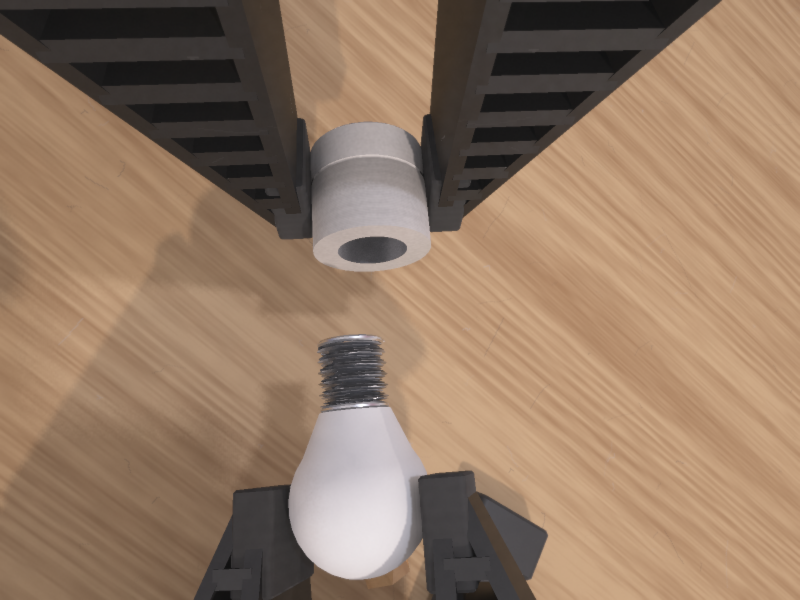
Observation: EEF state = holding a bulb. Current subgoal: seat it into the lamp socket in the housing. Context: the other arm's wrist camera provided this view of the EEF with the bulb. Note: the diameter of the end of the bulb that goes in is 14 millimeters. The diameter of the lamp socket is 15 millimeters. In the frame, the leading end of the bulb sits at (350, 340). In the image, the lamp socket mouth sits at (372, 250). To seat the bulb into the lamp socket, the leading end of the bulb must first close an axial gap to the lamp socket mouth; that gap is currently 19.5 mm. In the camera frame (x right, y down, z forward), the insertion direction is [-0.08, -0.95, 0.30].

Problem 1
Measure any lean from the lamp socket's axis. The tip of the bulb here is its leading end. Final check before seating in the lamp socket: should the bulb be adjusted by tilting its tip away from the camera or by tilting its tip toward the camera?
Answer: It should be adjusted by tilting its tip 2° away from the camera.
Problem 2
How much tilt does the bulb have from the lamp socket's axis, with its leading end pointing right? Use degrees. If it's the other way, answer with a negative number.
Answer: -1
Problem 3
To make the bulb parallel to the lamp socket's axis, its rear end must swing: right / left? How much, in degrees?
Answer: 1 deg left
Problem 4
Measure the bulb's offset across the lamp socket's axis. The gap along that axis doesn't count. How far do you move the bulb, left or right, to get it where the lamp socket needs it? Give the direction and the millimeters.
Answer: 6 mm right
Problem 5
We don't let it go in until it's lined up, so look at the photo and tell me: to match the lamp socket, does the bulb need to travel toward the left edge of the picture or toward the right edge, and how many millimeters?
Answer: Toward the right edge, 6 mm
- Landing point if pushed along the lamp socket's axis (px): (346, 251)
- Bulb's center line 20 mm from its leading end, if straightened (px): (355, 442)
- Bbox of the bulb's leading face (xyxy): [317, 333, 383, 346]
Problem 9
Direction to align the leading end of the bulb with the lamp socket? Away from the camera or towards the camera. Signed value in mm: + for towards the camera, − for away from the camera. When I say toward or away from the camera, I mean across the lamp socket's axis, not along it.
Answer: 0
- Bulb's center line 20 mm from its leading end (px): (357, 442)
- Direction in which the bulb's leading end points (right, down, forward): [-0.09, -0.96, 0.26]
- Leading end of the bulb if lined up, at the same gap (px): (378, 339)
